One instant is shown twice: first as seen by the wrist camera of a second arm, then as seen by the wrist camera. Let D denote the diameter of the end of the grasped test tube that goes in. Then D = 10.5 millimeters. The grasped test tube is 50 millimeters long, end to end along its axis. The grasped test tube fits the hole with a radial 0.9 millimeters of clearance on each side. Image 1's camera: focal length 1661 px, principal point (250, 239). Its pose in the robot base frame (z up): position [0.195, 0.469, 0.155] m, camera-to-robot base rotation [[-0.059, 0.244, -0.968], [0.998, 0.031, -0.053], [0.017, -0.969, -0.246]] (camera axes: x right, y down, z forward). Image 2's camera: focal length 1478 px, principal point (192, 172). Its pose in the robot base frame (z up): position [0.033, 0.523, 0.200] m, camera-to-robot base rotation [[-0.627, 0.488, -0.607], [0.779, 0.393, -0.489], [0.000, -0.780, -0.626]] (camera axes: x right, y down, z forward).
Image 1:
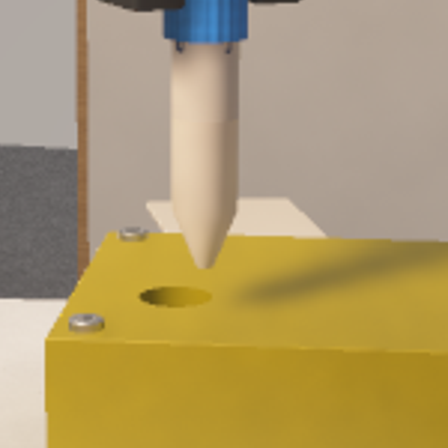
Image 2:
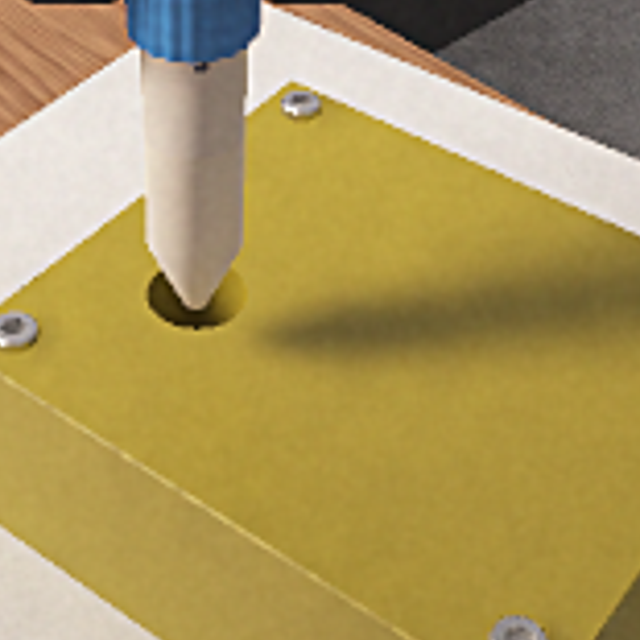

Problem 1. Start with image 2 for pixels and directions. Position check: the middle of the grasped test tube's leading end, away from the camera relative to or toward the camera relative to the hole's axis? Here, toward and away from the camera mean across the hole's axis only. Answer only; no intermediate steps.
toward

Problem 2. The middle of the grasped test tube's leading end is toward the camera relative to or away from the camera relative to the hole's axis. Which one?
toward

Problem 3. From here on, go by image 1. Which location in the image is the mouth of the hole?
(175, 296)

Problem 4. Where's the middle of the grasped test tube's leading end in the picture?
(204, 266)

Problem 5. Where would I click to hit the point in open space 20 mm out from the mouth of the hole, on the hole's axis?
(176, 178)

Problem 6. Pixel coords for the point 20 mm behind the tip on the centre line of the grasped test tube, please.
(205, 144)

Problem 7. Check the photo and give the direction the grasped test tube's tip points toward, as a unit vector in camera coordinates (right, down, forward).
[-0.01, 0.97, 0.25]

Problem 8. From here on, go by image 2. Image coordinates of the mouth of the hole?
(197, 293)

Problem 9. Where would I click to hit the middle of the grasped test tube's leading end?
(195, 300)

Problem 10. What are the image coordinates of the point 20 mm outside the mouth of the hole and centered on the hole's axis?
(197, 162)

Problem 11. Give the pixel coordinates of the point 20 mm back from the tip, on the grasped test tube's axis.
(194, 161)

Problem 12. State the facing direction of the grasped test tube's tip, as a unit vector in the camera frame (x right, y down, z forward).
[0.01, 0.78, 0.63]

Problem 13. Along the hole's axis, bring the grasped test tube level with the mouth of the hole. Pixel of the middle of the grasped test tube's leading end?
(195, 346)

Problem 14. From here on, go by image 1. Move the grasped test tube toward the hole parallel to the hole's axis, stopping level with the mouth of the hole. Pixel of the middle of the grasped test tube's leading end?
(204, 309)
